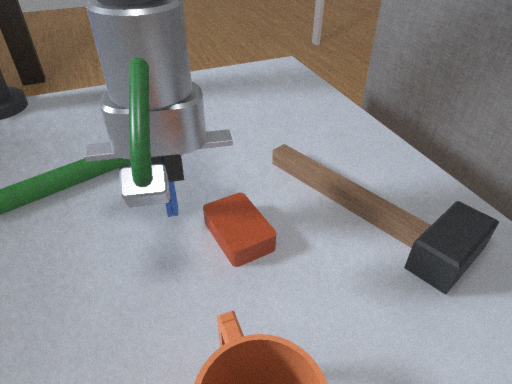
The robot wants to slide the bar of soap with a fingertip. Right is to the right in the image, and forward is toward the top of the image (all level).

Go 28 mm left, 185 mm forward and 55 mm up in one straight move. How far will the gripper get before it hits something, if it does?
All the way
